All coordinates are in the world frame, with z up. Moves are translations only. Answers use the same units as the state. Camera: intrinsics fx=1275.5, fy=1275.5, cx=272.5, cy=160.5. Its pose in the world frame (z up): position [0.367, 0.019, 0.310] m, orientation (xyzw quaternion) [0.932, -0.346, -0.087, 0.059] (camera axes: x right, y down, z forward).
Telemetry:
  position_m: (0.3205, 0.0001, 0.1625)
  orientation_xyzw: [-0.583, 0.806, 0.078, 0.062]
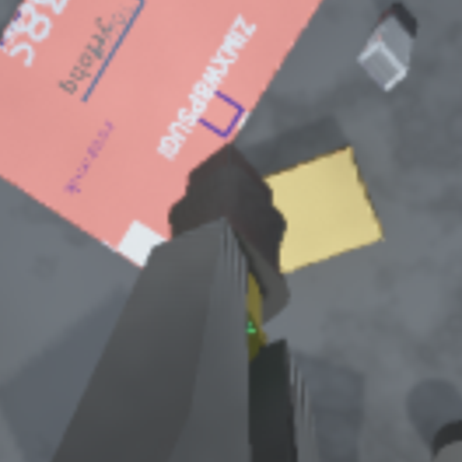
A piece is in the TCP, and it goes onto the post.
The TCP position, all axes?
(0.3205, 0.0001, 0.1625)
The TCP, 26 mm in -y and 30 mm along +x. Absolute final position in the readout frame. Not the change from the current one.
(0.3505, -0.0259, 0.1625)
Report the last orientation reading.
[-0.583, 0.806, 0.078, 0.062]
